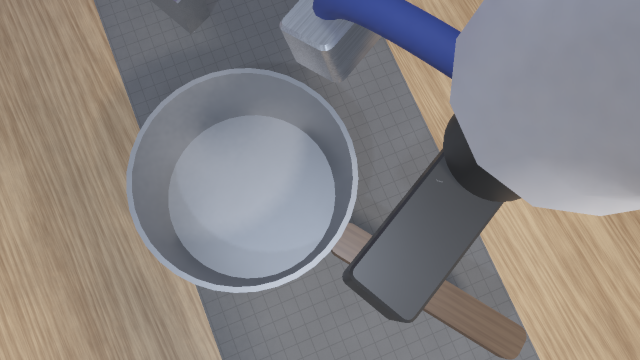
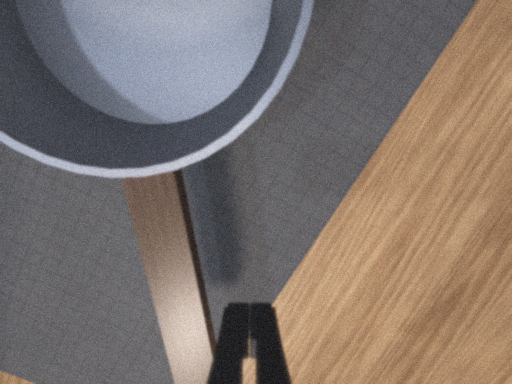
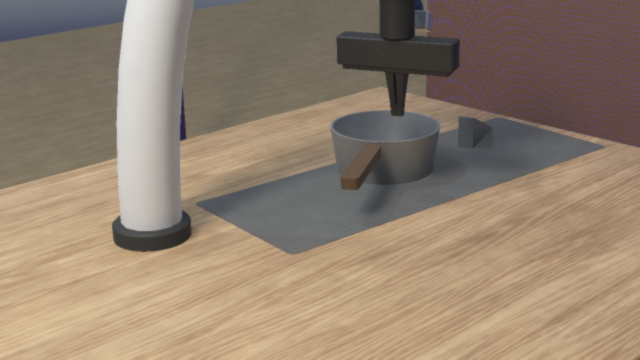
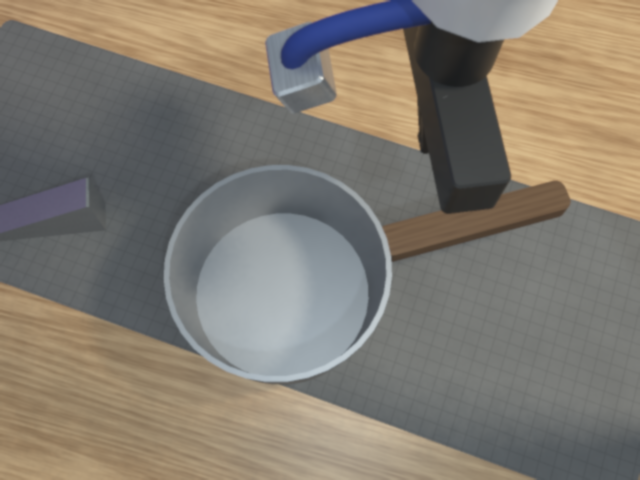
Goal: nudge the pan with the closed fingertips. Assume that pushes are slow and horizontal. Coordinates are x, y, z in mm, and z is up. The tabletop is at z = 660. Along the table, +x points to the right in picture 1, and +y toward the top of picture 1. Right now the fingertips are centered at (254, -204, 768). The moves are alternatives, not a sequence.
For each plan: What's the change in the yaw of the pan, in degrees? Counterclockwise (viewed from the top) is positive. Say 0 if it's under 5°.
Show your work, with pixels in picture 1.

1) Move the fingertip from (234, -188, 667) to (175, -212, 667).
Center of mass: (258, 194)
Path: (375, 203) to (294, 236)
Looking along the push, its line passes 35 mm left of the center of mass.
Pushing on the left turns it clockwise.
Answer: -27

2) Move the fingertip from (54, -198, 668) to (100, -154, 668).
Center of mass: (258, 194)
Path: (128, 216) to (194, 157)
Looking along the push, its line passes 57 mm left of the center of mass.
Pushing on the left turns it clockwise.
Answer: -29

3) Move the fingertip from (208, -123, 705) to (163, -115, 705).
Center of mass: (258, 194)
Path: (342, 101) to (277, 89)
Looking along the push, its line passes 71 mm right of the center of mass.
Pushing on the right turns it counterclockwise.
Answer: 21
